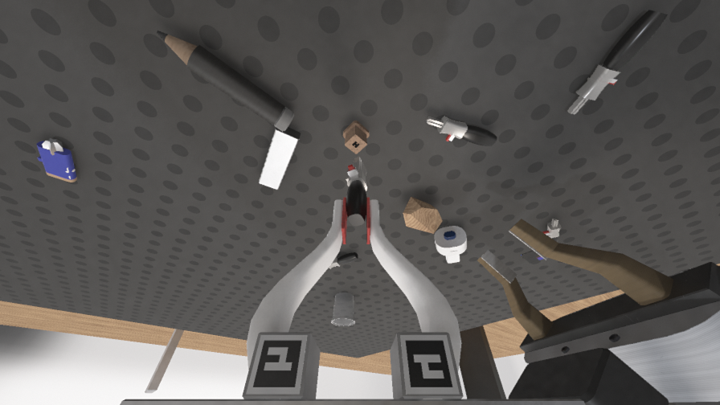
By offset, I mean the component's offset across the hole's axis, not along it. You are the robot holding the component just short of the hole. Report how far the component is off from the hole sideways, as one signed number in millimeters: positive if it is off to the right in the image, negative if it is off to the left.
+1.9 mm

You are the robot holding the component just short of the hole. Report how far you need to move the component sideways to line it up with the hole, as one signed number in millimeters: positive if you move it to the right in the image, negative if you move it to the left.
-1.9 mm

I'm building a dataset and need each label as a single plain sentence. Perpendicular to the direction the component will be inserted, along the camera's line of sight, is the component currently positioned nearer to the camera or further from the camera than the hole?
It is positioned nearer to the camera.

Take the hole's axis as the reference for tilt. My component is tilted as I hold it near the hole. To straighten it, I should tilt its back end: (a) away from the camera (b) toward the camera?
a

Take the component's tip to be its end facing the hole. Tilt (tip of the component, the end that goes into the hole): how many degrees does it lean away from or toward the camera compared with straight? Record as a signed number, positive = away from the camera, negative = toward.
5.0°
